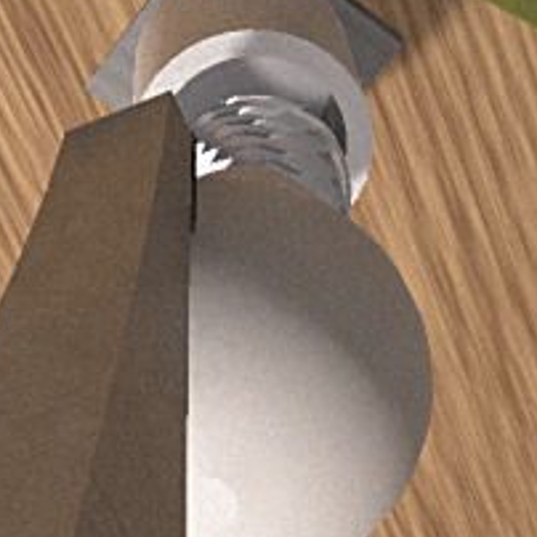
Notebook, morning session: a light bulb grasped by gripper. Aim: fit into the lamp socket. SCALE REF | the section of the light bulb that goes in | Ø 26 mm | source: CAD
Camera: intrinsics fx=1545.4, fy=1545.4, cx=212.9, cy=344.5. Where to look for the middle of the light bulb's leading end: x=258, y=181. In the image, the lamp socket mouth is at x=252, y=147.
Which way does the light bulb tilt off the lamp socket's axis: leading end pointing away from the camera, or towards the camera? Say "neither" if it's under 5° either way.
neither
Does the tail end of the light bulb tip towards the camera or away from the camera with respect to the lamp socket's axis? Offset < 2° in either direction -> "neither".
neither
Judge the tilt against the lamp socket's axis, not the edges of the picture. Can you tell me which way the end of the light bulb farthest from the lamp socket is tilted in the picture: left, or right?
Left
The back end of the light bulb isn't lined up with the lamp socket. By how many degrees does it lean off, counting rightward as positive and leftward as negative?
-7°
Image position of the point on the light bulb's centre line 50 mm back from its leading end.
x=227, y=365
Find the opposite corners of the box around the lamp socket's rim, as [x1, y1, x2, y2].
[157, 56, 347, 233]
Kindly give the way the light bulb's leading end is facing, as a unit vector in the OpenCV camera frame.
[0.09, -0.49, 0.87]
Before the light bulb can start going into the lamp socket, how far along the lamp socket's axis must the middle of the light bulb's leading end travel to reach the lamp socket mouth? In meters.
0.0092 m
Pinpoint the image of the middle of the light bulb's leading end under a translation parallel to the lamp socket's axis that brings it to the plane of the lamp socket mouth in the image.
x=254, y=155
